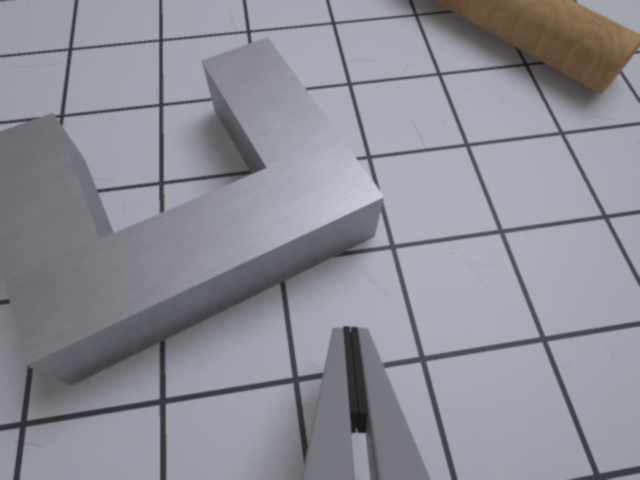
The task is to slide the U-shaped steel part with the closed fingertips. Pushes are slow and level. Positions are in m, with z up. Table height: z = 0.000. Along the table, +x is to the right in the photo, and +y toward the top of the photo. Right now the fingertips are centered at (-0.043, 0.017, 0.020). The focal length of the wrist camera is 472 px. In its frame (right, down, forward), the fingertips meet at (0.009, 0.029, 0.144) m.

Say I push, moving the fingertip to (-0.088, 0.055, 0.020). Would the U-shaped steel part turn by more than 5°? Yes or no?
No
